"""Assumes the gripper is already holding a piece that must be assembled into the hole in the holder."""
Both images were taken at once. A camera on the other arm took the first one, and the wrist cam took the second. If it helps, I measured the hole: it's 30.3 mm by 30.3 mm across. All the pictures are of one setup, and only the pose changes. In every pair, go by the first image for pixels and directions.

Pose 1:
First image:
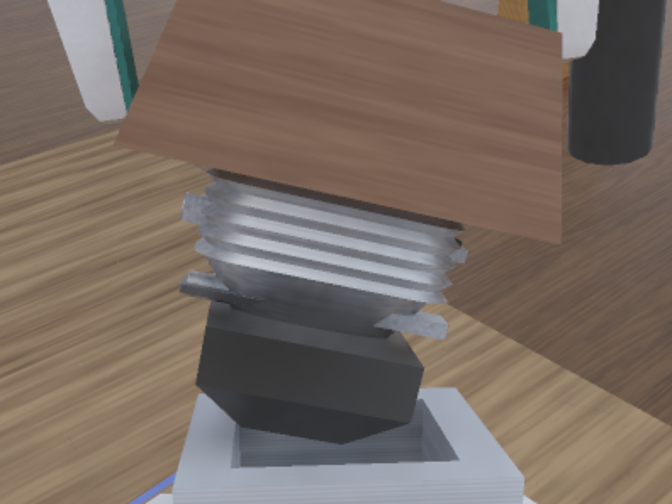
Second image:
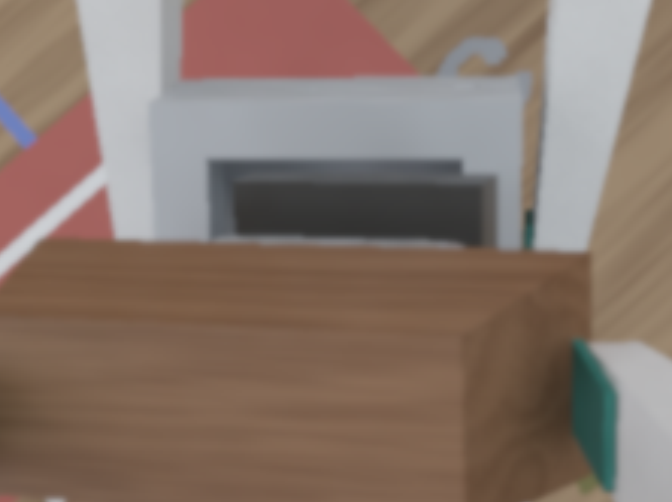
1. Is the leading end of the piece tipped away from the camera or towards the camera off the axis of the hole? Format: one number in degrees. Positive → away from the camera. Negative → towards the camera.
1

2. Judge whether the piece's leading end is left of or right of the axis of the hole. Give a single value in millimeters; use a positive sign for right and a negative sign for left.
-7

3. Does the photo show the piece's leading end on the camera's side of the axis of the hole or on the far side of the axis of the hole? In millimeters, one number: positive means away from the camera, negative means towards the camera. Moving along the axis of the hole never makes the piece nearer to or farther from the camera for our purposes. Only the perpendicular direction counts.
-1
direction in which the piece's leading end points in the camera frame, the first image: [-0.22, 0.93, 0.29]

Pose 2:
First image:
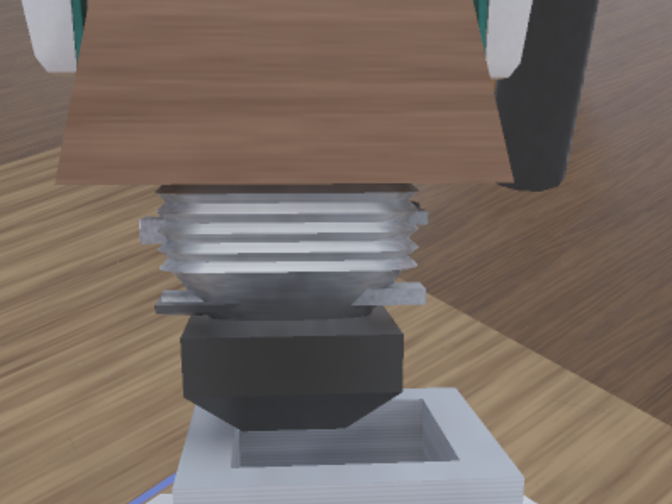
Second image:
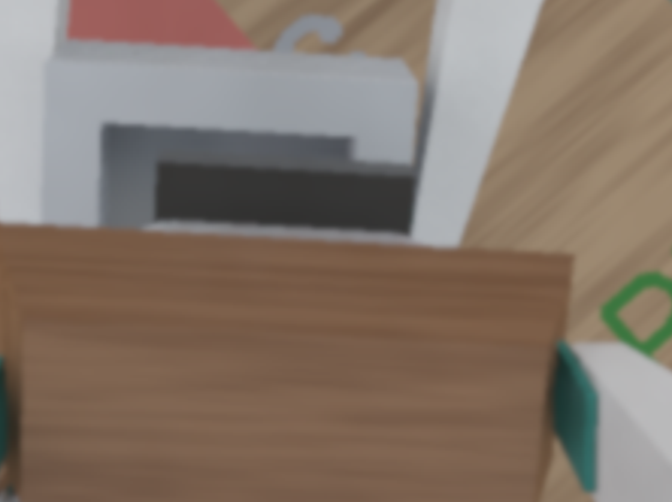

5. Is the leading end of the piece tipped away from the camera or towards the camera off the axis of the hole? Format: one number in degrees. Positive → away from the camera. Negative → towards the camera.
0

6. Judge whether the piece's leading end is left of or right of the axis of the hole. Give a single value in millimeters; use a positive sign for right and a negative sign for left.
-7

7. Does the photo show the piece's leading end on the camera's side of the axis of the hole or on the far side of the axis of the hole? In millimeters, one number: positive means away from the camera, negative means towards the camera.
0
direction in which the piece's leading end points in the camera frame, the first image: [0.00, 0.96, 0.29]

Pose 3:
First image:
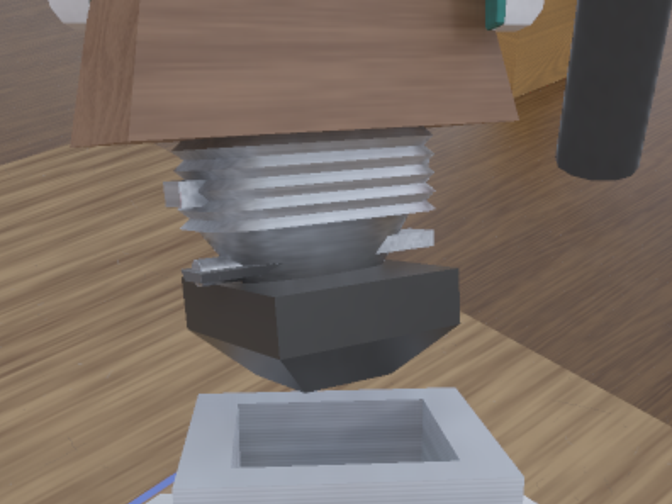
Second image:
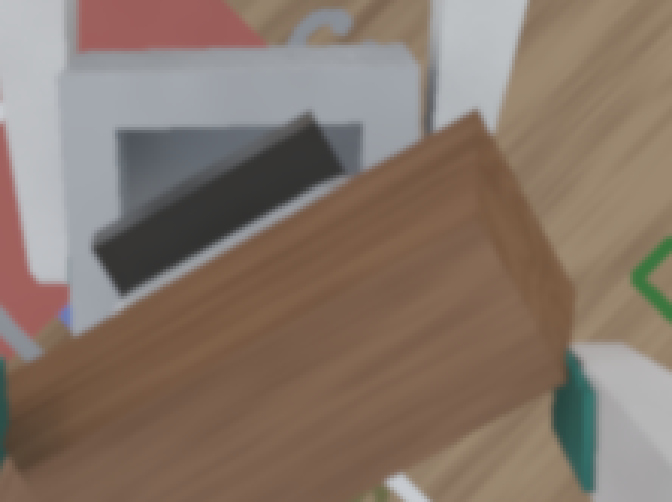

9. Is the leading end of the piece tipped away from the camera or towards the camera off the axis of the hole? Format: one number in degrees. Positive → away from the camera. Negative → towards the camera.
0

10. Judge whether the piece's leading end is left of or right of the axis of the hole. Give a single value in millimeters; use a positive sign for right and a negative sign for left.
-2

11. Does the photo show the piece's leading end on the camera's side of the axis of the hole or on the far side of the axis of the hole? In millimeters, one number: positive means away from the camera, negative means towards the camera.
0
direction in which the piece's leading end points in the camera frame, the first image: [0.06, 0.96, 0.29]

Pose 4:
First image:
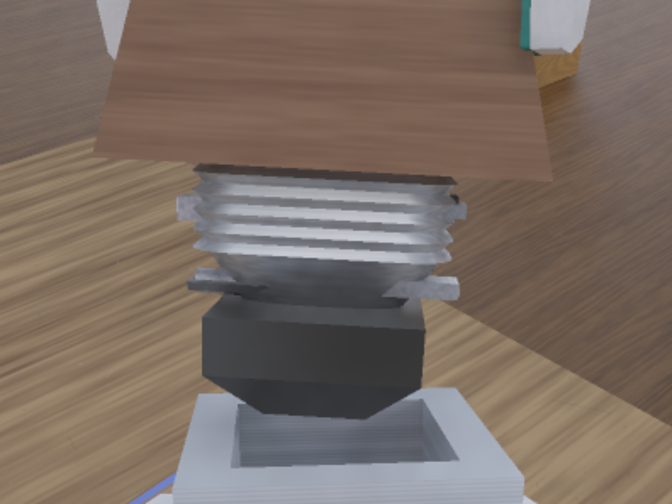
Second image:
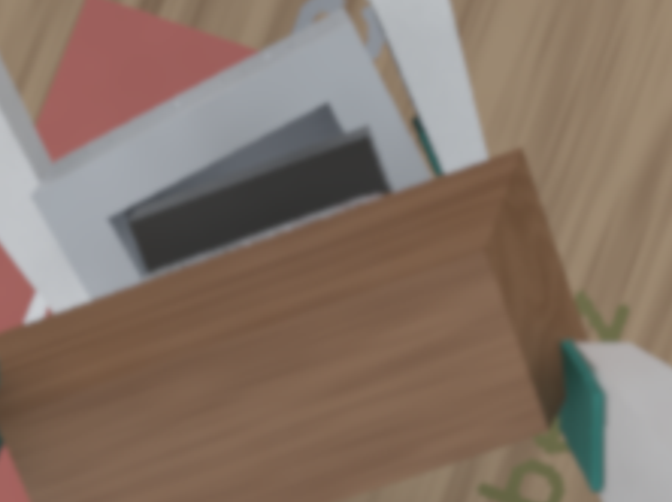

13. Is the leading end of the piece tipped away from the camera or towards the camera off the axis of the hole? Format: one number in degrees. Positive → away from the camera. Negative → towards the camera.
1

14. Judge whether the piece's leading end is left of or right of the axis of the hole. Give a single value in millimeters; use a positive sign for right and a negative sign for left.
-3

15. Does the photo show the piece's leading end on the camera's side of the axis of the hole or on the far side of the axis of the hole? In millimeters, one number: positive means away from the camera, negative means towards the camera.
0
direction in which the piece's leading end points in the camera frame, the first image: [-0.05, 0.95, 0.31]
